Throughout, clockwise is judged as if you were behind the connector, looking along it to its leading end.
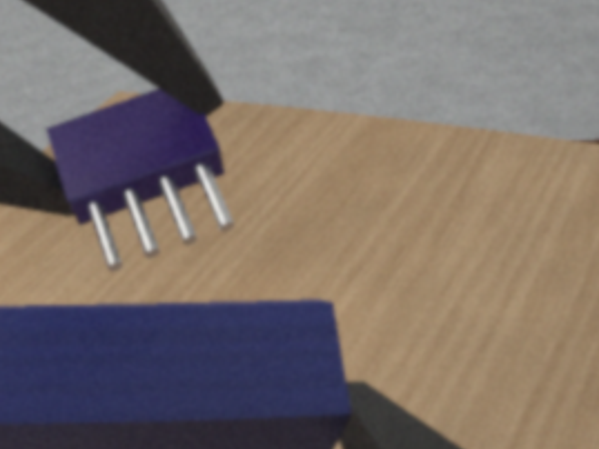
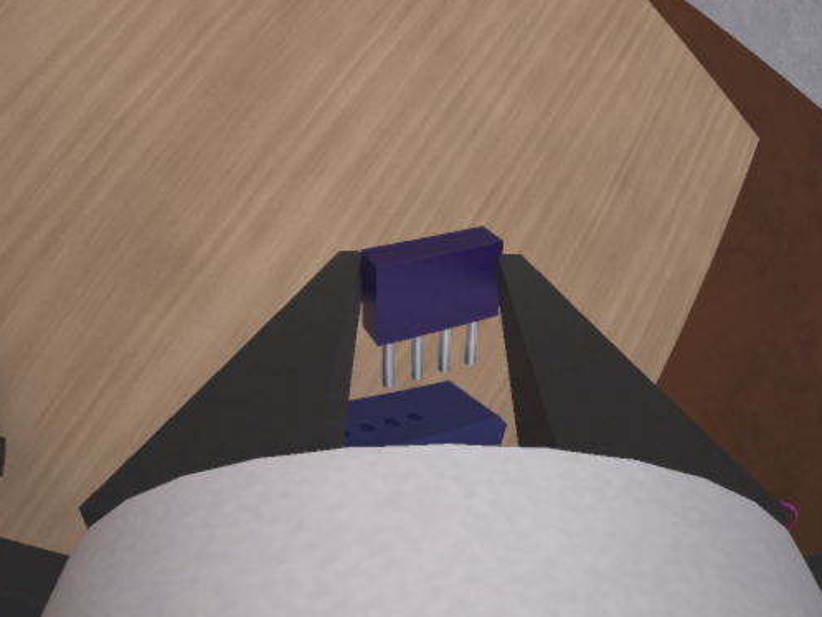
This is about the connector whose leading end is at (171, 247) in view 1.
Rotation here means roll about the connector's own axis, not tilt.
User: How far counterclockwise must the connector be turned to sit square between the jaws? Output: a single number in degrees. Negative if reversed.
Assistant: -27
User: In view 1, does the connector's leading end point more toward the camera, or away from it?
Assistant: toward
